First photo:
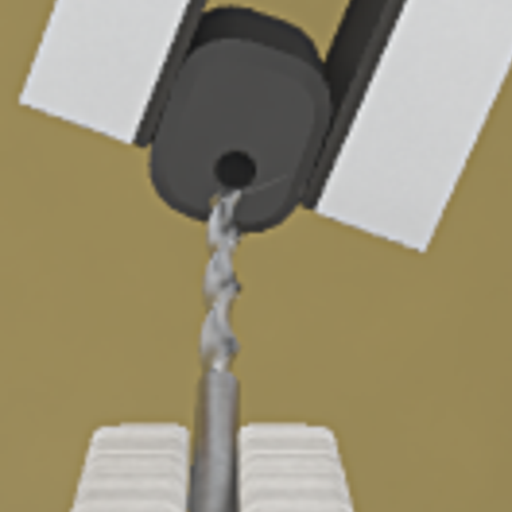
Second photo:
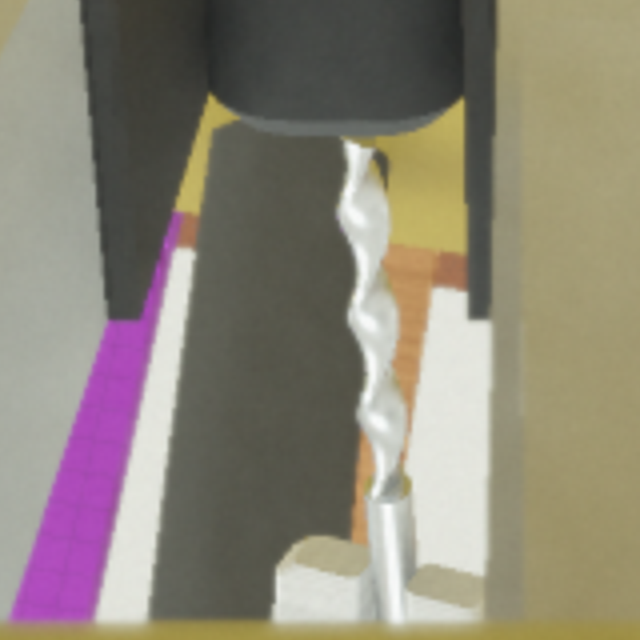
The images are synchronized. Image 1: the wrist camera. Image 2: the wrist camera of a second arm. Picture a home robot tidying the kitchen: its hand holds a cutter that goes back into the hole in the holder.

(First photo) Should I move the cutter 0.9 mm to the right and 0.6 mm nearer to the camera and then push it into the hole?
No. Swing the cutter's back end 10.0 deg nearer to the camera, pivoting on its leading end. Then make that move, and guide it straight in.
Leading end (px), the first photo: (226, 196)
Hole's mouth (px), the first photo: (235, 172)
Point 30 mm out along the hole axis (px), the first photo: (239, 290)
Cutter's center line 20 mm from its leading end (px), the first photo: (221, 314)
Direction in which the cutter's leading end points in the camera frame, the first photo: [0.02, -0.36, 0.93]
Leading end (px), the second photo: (357, 137)
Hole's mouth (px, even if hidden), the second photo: (364, 64)
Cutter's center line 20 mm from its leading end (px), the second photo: (378, 374)
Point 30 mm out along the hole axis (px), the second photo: (372, 471)
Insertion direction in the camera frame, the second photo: [0.00, -0.96, -0.29]
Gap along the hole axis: 5.5 mm
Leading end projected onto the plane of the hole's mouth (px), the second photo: (355, 59)
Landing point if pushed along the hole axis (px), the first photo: (226, 178)
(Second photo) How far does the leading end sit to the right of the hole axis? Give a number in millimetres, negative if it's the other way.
-0.6
